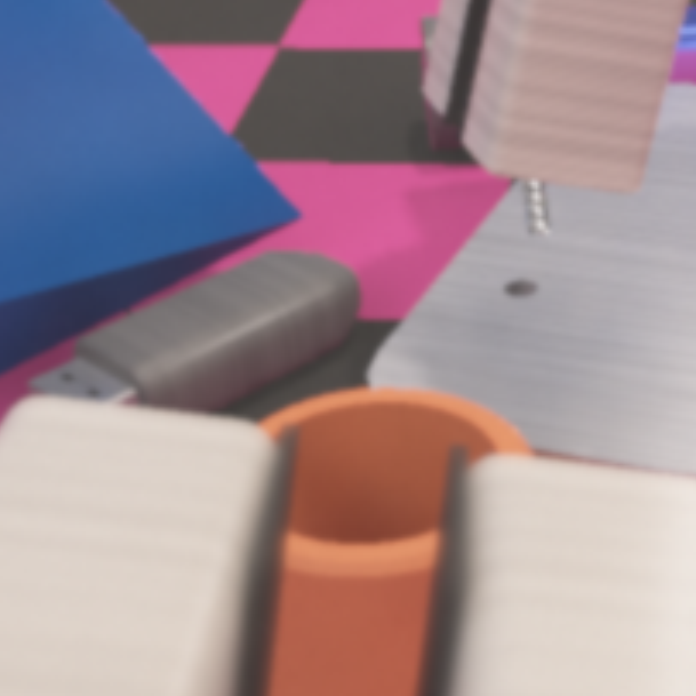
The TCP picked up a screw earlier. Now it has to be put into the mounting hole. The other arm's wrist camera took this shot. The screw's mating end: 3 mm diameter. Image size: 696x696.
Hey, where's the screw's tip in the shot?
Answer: (539, 231)
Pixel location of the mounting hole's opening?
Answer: (520, 288)
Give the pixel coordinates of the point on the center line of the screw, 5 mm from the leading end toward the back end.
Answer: (534, 193)
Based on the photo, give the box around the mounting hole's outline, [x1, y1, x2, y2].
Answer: [503, 280, 538, 296]
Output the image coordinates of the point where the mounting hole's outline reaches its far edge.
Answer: (520, 279)
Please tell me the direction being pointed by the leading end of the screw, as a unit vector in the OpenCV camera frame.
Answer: [0.13, 0.88, 0.46]
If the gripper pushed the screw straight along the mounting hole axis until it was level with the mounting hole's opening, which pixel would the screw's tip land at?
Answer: (541, 289)
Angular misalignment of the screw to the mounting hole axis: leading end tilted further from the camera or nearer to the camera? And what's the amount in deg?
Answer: Unclear from this view: somewhere between 20 degrees nearer and 15 degrees further. I'd look again from closer, or from another side.
